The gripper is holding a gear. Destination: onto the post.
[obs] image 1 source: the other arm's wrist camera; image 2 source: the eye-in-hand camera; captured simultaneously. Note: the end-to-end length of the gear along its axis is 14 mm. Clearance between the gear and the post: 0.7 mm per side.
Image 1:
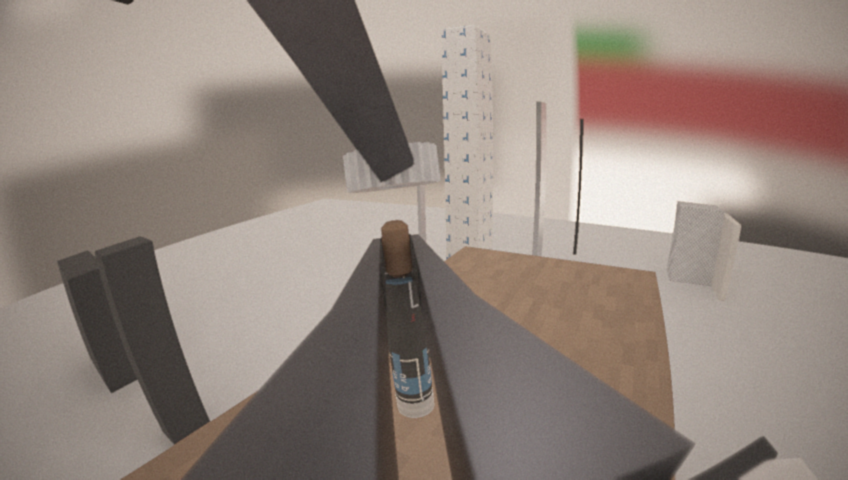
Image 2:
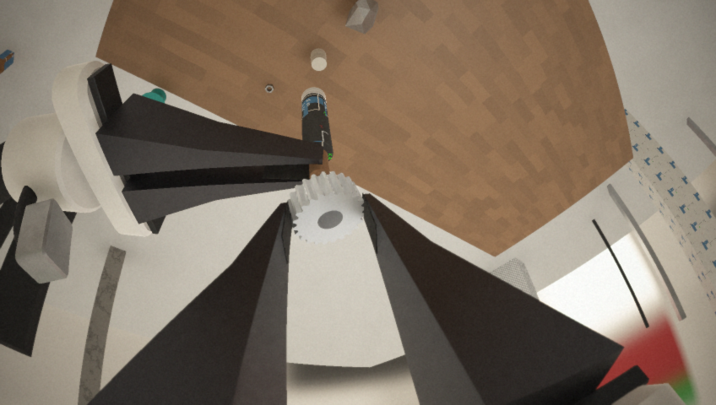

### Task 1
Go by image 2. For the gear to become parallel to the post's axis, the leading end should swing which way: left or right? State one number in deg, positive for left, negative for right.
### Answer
-12

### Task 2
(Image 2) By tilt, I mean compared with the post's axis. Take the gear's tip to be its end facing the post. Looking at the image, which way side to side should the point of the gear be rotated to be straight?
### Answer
Right

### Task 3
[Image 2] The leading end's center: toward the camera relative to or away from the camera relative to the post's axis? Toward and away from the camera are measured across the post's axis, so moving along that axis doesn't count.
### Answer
Away

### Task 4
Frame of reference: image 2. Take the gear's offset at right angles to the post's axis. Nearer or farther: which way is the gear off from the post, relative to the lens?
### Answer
Farther

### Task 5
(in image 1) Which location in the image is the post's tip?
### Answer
(393, 222)

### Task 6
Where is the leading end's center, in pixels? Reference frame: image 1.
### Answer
(393, 186)

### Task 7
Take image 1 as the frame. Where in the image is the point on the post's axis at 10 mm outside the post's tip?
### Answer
(391, 197)

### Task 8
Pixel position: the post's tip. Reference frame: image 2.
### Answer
(320, 179)

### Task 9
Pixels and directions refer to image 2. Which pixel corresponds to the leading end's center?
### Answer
(322, 199)

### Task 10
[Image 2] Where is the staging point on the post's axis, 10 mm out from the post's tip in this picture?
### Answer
(321, 192)

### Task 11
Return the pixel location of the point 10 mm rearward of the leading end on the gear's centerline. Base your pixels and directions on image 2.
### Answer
(327, 213)

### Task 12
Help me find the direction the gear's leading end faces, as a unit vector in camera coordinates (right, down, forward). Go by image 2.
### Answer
[-0.34, -0.68, 0.65]

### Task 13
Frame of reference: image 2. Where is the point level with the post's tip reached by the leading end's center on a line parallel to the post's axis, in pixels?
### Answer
(320, 181)

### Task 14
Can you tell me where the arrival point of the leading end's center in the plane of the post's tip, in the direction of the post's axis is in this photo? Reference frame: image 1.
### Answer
(397, 221)

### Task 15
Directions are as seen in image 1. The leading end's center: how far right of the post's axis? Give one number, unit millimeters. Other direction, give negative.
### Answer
1.5
